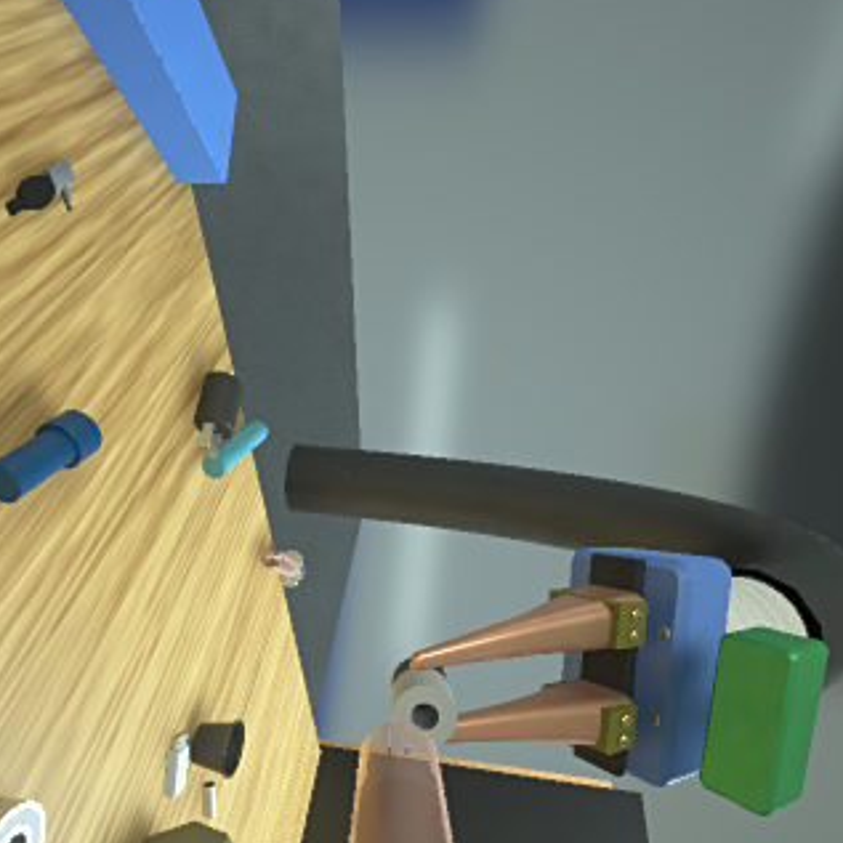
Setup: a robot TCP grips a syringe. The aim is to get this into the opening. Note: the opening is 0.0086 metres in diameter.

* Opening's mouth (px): [424, 716]
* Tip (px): [397, 723]
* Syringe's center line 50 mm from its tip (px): [400, 825]
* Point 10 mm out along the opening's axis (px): [426, 730]
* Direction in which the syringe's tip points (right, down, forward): [0.05, -0.11, 0.99]
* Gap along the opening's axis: 11.3 mm
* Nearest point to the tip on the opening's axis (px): [427, 732]
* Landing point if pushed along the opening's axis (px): [397, 709]
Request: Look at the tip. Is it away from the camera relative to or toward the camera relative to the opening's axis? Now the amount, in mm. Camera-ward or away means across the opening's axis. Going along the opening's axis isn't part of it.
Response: Toward, 3.1 mm
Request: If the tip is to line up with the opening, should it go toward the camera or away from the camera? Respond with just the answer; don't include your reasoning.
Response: Away
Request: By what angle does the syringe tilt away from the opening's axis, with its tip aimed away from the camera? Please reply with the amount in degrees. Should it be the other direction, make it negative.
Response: 0
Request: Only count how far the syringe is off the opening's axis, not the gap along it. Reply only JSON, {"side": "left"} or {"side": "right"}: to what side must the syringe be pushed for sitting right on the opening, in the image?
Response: {"side": "right"}
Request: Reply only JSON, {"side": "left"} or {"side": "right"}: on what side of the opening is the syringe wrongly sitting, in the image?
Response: {"side": "left"}
